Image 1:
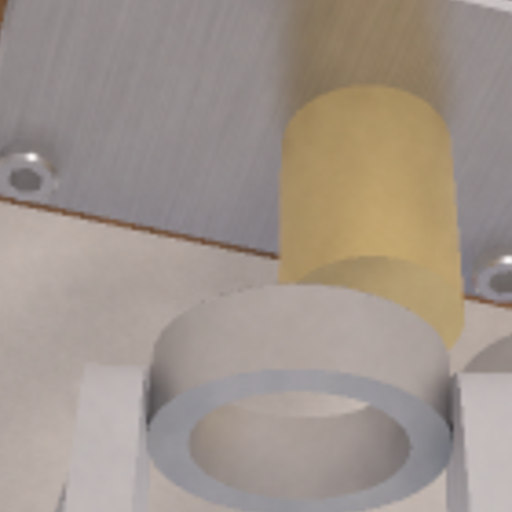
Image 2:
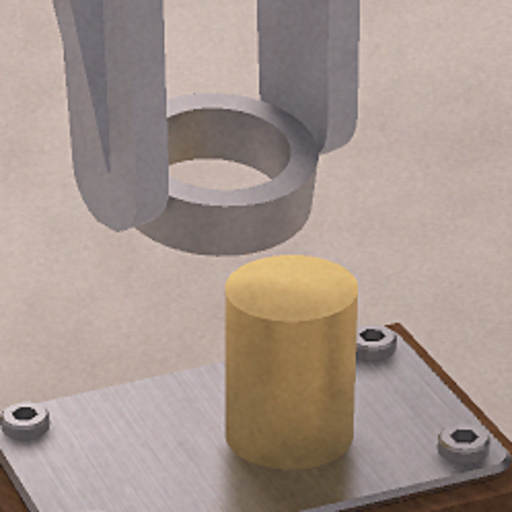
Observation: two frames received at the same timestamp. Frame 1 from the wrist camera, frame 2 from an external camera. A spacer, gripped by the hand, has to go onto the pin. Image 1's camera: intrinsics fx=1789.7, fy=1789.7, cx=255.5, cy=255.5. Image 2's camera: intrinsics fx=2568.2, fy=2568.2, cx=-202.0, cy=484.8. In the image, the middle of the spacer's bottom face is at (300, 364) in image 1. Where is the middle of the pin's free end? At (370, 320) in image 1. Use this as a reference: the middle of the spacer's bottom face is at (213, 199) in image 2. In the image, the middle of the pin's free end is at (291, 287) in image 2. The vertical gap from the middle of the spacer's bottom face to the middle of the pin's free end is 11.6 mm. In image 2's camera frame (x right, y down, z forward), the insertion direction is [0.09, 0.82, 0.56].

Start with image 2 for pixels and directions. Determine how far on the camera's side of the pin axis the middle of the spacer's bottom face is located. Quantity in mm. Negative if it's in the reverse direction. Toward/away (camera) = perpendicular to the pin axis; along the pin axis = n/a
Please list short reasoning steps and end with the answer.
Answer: Image 2: leading end at (213, 199), pin at (291, 287)
Image 1: leading end at (300, 364), pin at (370, 320)
Let g be the gap along the axis, d the offset away from image 2's camera, and s the offset to the right in image 2
s ≈ -9.7 mm
In image 2 it looks 11.0 mm out along the axis: 0.86 g + 0.51 d + 0.01 s = 11.0
In image 1 it looks 3.4 mm out along the axis: 0.75 g - 0.49 d + 0.45 s = 3.4
Solving: g = 11.7 mm, d = 2.0 mm
Answer: -2.0
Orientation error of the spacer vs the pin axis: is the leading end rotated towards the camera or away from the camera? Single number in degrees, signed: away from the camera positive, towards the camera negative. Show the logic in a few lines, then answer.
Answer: Leading end at (213, 199)
10 mm back along its center line: (220, 132)
If it were straight, that would be at (213, 127)
The difference has a component of 4.6 px towards the camera
At about 3.74 px/mm, that's 4.6 / 3.74 = 1.2 mm
Its rear end leans asin(1.2 / 10) = 7° that way, so its leading end points away from the camera
Answer: 7
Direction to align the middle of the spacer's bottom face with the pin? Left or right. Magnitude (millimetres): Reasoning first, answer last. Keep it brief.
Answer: Leading end at (213, 199), pin at (291, 287)
Gap along the axis ≈ 11.6 mm
Pushed straight on, it lands at (213, 280)
Its miss has a component of 77.7 px left
Scale that way ≈ 8.01 px/mm
Offset = 77.7 / 8.01 = 9.7 mm
Answer: right, 9.7 mm
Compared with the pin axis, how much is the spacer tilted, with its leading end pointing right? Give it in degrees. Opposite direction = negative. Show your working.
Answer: Leading end at (213, 199)
10 mm back along its center line: (220, 132)
If it were straight, that would be at (213, 127)
The difference has a component of 7.7 px right
At about 8.28 px/mm, that's 7.7 / 8.28 = 0.9 mm
Its rear end leans asin(0.9 / 10) = 5° that way, so its leading end points left
Answer: -5
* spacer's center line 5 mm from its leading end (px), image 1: (299, 418)
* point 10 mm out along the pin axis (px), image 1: (373, 408)
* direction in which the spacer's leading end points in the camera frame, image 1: [0.03, -0.82, 0.57]
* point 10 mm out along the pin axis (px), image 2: (292, 217)
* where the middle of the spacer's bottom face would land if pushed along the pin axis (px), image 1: (301, 260)
